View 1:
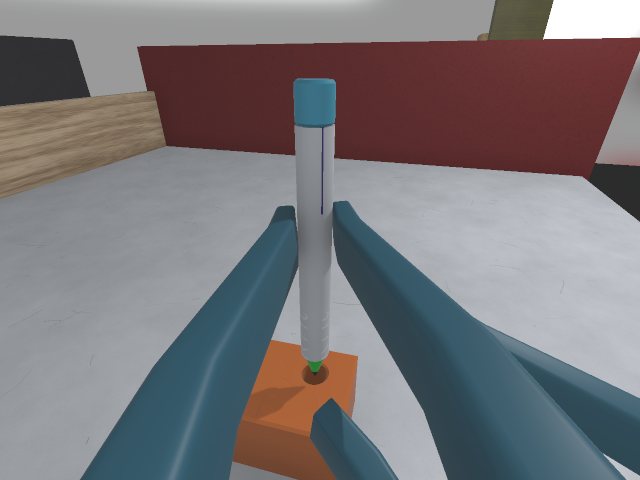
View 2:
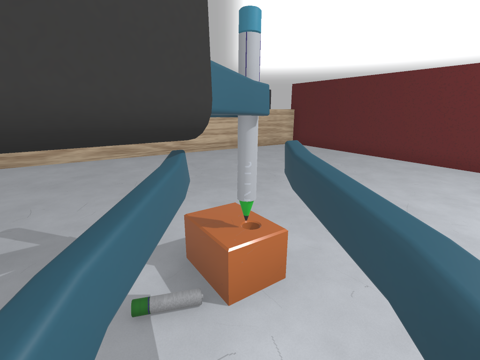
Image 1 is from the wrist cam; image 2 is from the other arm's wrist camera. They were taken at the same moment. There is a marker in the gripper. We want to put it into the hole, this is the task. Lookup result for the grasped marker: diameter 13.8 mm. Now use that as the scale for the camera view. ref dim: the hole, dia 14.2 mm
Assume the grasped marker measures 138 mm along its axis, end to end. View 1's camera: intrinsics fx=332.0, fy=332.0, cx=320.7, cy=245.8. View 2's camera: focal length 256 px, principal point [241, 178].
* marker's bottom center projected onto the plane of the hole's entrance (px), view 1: [315, 382]

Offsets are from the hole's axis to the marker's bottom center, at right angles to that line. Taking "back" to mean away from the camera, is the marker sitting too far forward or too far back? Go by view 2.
too far forward
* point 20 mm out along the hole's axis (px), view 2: [251, 200]
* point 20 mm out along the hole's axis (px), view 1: [313, 346]
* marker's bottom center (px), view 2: [246, 220]
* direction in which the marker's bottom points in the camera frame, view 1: [-0.01, 0.87, 0.49]
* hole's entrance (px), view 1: [314, 372]
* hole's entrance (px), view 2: [250, 224]
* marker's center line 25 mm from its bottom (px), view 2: [246, 188]
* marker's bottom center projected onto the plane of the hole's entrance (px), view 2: [246, 227]
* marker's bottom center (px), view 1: [315, 374]

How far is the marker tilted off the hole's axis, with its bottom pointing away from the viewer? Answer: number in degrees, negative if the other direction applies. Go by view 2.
0

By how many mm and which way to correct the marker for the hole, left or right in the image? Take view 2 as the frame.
3.7 mm right

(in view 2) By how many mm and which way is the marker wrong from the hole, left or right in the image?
3.7 mm left
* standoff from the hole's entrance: 6.4 mm
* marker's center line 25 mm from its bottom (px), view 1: [314, 339]
